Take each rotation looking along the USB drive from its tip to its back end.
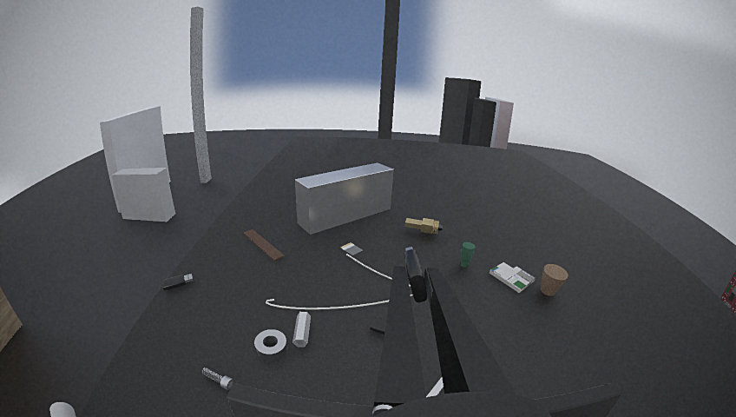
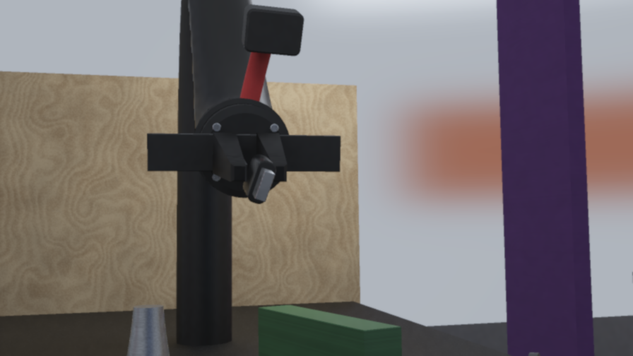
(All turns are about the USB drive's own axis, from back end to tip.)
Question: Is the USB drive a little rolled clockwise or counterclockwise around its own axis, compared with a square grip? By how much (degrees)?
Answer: Clockwise, 19°

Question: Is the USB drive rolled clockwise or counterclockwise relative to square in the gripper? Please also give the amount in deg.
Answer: Clockwise, 19°

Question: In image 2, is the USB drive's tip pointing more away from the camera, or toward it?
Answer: Toward
